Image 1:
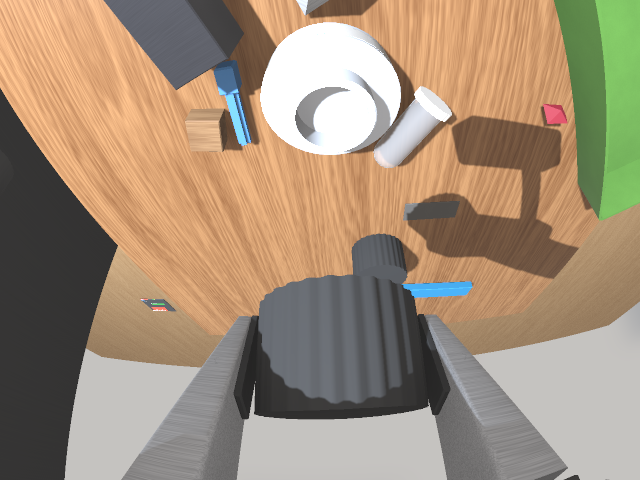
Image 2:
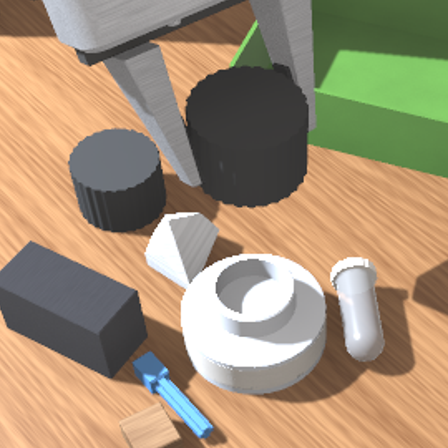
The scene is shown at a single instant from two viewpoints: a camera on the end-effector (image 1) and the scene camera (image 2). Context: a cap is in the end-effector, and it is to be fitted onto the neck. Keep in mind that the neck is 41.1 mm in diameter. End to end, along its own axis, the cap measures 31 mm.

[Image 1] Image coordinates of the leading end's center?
[337, 310]

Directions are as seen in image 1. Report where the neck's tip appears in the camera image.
[332, 119]

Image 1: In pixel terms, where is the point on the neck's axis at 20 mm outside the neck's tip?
[333, 145]

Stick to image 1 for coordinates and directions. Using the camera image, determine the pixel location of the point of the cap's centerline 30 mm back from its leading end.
[341, 410]

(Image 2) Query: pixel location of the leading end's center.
[249, 164]

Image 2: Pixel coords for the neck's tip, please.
[251, 286]

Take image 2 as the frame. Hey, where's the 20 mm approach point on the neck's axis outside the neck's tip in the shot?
[248, 258]

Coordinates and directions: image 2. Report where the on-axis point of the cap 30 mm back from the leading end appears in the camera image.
[247, 109]

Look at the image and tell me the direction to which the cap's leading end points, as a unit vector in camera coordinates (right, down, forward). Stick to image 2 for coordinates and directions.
[-0.08, 0.57, 0.82]

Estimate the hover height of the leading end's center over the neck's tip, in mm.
87.0 mm

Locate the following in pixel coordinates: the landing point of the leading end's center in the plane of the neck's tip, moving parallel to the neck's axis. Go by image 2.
[261, 299]

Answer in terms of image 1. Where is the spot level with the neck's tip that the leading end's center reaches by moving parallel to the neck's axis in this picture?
[330, 135]

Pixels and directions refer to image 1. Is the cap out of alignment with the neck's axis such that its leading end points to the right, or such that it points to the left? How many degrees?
Left, 1°

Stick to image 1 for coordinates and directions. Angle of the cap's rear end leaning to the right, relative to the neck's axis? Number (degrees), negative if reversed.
1

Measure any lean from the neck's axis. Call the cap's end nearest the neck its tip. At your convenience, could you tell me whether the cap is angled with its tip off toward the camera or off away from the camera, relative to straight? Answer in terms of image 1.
Toward

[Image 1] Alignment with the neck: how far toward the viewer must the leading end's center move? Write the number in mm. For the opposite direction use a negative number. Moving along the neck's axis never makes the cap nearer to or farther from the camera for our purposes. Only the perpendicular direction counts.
9.5

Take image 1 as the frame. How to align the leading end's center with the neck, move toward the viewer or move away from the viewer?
Toward
